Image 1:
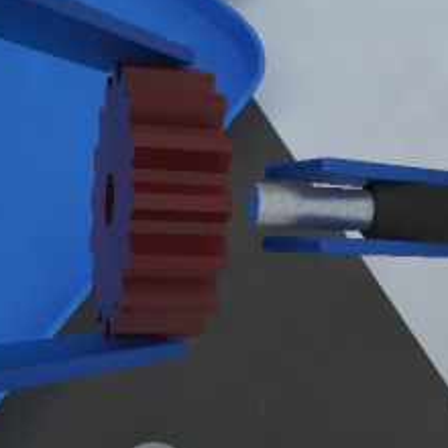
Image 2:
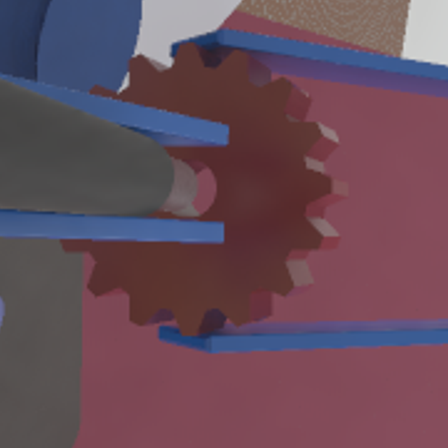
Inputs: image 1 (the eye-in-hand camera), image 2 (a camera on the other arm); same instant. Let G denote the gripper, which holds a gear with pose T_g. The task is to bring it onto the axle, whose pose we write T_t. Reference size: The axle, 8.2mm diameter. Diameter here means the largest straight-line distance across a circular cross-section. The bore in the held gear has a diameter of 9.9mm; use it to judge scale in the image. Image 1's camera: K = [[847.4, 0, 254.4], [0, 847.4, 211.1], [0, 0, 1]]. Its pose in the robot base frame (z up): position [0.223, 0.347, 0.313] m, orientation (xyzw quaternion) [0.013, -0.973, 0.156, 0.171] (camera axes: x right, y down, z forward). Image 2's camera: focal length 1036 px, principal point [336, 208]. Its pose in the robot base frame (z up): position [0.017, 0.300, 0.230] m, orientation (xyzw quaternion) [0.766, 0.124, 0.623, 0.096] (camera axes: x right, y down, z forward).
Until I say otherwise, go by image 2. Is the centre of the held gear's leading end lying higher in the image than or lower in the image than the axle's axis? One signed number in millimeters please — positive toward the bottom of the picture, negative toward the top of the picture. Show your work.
Leading end at [188, 188], axle at [172, 185]
Gap along the axis ≈ 11.3 mm
Pushed straight on, it lands at [172, 184]
Its miss has a component of 1.1 px toward the top of the picture
Scale that way ≈ 6.34 px/mm
Offset = 1.1 / 6.34 = 0.2 mm
Answer: -0.2

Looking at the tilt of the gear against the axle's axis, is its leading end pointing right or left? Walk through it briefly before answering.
Leading end at [188, 188]
10 mm back along its center line: [206, 191]
If it were straight, that would be at [200, 191]
The difference has a component of 5.7 px right
At about 5.54 px/mm, that's 5.7 / 5.54 = 1.0 mm
Its tail end leans asin(1.0 / 10) = 6° that way, so its leading end points left
Answer: left
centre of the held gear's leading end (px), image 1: [194, 203]
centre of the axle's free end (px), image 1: [254, 205]
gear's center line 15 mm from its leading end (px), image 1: [113, 199]
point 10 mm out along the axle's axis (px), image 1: [201, 202]
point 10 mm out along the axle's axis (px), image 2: [186, 189]
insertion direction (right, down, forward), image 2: [-0.08, -0.03, -1.00]
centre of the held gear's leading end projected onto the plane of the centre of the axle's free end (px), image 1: [254, 206]
